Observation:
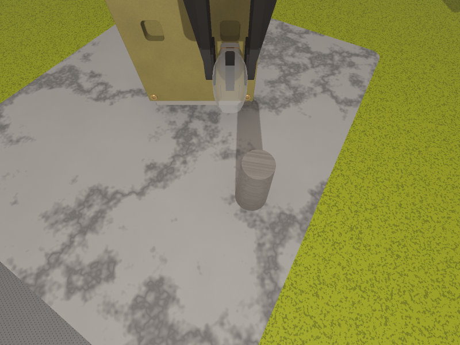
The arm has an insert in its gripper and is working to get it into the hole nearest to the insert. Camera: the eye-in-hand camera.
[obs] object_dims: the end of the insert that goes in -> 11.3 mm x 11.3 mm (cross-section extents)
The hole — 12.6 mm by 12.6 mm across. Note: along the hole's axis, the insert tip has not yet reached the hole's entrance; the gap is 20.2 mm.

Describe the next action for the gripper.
It's lined up and straight, so push it straight in.

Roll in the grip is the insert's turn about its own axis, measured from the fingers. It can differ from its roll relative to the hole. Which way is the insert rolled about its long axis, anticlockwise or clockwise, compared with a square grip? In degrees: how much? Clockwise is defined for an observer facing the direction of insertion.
0 deg

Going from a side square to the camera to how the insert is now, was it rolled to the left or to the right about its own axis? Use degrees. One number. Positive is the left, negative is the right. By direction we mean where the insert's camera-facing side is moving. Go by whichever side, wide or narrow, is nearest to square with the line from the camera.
0

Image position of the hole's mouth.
(230, 31)

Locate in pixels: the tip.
(230, 51)

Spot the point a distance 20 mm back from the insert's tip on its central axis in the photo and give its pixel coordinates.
(230, 74)

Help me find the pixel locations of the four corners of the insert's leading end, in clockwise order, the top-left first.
(220, 42), (239, 42), (238, 60), (221, 60)

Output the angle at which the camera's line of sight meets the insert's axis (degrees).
33 deg

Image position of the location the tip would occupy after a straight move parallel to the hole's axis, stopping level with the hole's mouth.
(230, 31)
